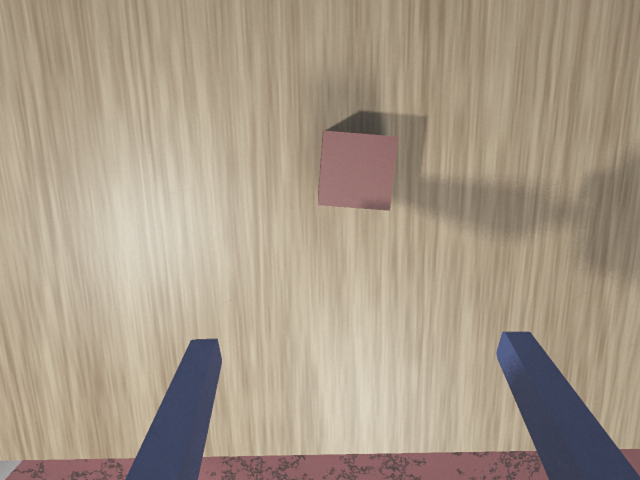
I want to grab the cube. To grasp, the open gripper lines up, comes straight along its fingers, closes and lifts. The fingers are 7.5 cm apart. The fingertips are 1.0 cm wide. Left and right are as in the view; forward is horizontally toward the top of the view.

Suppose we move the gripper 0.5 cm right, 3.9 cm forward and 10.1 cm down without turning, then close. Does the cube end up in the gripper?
Yes

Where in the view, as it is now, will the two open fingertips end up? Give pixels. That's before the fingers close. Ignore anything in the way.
[272, 172] and [429, 168]

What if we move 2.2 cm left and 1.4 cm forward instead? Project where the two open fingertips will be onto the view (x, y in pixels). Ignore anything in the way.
[133, 301] and [421, 294]

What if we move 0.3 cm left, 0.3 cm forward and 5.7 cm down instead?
[243, 272] and [432, 267]
